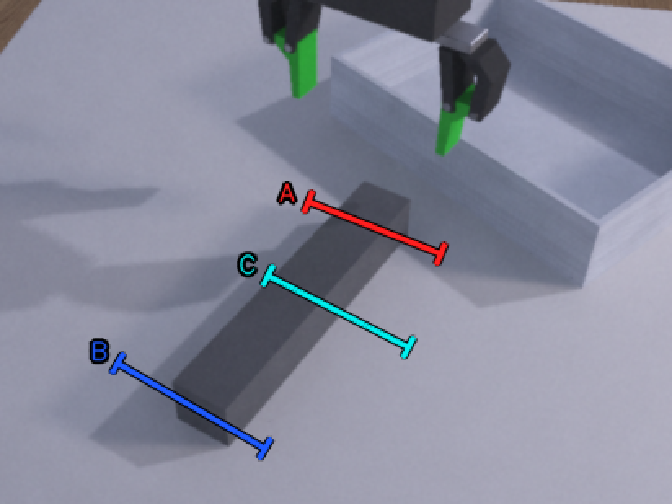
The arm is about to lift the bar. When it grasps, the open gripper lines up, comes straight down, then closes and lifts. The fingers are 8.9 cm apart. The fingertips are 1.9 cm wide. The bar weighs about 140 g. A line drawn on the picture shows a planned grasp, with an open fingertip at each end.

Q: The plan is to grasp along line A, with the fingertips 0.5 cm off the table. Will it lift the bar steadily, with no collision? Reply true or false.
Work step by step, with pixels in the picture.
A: Open fingertips: (308, 201) and (440, 253)
Way in: clear.
The fingers overlap it by 2.3 cm from their tips.
Width at the pads: 3.0 cm
Once gripped, the pads press on it head-on.
Weight: about 140 g
Center of mass: (303, 300), 8.3 cm horizontally from the middle of where it's gripped
The pads can hold that.
Answer: true
